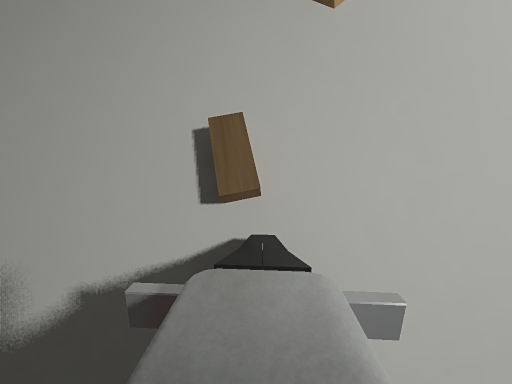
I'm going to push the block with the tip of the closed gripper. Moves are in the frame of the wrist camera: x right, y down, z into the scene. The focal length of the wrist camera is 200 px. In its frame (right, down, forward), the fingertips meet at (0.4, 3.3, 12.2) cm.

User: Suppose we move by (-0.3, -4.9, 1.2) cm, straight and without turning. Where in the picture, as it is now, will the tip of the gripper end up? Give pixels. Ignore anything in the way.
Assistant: (257, 169)

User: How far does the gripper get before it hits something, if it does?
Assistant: About 3.1 cm

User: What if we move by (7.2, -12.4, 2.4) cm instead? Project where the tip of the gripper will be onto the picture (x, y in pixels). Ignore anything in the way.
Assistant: (359, 68)

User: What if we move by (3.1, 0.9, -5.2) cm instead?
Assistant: (356, 313)
